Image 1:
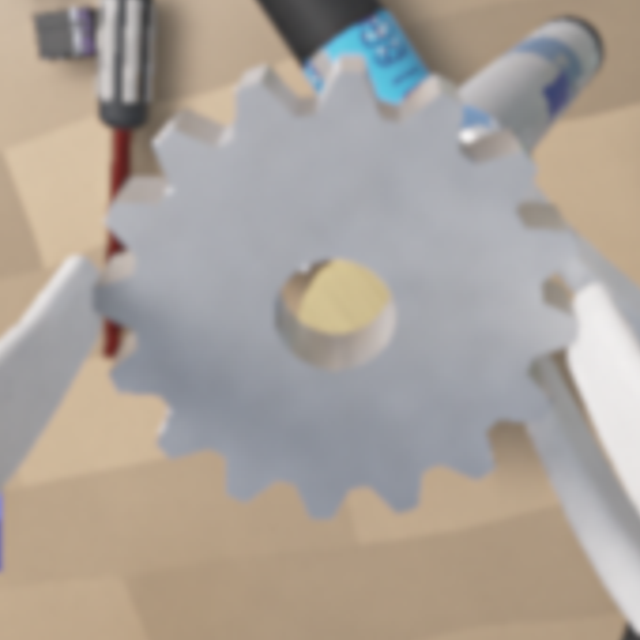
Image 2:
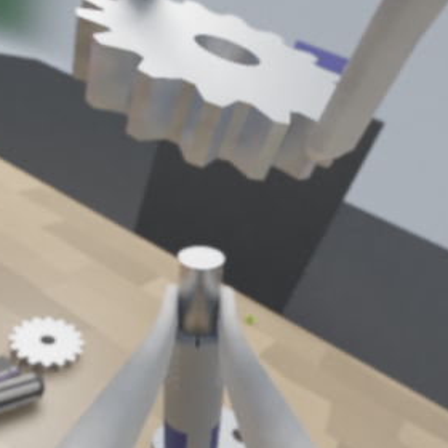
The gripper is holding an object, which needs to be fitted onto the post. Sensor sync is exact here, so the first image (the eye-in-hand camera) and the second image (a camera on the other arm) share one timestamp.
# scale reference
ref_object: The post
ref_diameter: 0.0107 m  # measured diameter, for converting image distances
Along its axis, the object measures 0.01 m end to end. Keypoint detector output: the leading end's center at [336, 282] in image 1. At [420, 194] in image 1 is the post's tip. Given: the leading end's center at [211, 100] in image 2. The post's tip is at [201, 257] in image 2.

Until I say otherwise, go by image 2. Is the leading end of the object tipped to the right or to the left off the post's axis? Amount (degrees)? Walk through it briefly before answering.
Leading end at [211, 100]
10 mm back along its center line: [228, 47]
If it were straight, that would be at [214, 42]
The difference has a component of 14.0 px to the right
At about 5.44 px/mm, that's 14.0 / 5.44 = 2.6 mm
Its rear end leans asin(2.6 / 10) = 15° that way, so its leading end points to the left
Answer: Left, 15 degrees
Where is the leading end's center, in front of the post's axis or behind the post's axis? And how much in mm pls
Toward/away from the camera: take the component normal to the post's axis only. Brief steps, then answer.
Image 2: leading end at [211, 100], post at [201, 257]
Image 1: leading end at [336, 282], post at [420, 194]
Let g be the gap along the axis, d the offset away from image 2's camera, and s the offset to the right in image 2
s ≈ 0.2 mm
In image 2 it looks 31.1 mm out along the axis: 0.89 g + 0.45 d = 31.1
In image 1 it looks 0.6 mm across the axis (down is positive): -1.0 d + 0.07 s = 0.6
Solving: g = 35.2 mm, d = -0.6 mm
Answer: In front, 0.6 mm
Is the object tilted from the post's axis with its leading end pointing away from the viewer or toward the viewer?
Away
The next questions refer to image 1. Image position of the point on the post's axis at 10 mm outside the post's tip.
[399, 215]
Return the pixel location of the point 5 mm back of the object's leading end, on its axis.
[335, 299]
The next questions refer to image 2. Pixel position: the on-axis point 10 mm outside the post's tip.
[203, 218]
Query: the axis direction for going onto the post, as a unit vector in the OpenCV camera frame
[-0.04, 0.85, 0.52]
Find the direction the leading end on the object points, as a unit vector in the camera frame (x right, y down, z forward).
[-0.29, 0.66, 0.69]
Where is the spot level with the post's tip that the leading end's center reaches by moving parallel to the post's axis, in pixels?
[202, 258]
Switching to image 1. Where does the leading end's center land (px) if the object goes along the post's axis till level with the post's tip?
[424, 196]
